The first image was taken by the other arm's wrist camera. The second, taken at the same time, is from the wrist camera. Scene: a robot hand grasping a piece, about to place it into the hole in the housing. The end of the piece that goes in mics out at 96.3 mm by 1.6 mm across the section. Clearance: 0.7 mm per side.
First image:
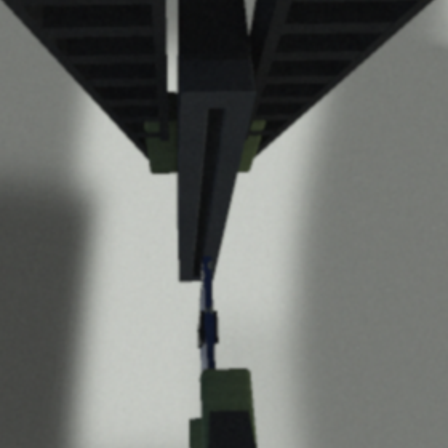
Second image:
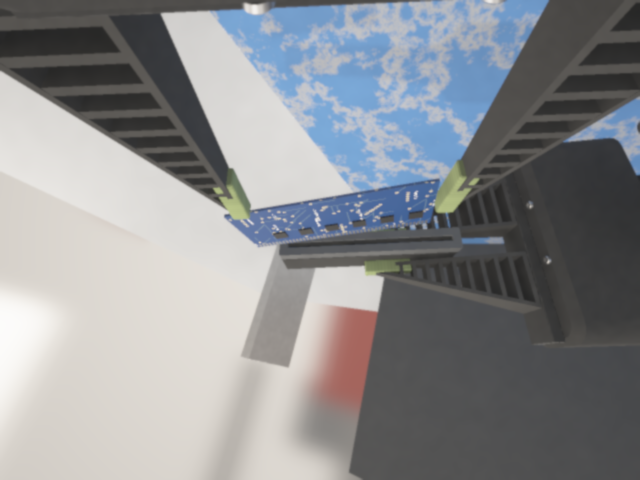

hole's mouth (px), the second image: (369, 241)
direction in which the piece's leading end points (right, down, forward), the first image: [-0.02, -0.96, 0.29]
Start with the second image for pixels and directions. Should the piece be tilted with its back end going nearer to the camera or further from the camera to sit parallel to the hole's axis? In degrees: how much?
1° further
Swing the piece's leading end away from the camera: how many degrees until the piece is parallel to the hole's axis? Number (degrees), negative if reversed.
-1
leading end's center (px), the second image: (339, 234)
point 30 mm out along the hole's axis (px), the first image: (208, 334)
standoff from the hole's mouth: 13 mm
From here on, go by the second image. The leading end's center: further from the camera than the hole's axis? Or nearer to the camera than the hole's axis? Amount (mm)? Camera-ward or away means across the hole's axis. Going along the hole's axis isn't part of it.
3 mm nearer
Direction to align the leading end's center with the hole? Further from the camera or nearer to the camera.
further
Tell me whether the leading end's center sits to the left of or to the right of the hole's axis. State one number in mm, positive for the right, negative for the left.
-17
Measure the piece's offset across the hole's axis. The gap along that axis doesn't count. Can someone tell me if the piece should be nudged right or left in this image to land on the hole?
It should be nudged right.
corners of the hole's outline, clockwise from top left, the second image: (289, 242), (450, 235), (450, 240), (289, 247)
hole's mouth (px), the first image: (203, 221)
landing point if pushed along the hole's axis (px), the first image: (201, 245)
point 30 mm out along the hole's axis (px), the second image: (374, 219)
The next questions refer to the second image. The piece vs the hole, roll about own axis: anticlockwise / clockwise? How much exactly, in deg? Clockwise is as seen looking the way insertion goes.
2° anticlockwise
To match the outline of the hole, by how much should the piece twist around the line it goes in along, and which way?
Clockwise, 2°.
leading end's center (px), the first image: (203, 288)
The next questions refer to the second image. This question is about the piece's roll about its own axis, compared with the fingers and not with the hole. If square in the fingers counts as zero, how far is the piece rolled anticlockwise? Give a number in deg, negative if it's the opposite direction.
2
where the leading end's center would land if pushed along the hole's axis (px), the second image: (339, 243)
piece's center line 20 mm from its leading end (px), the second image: (333, 219)
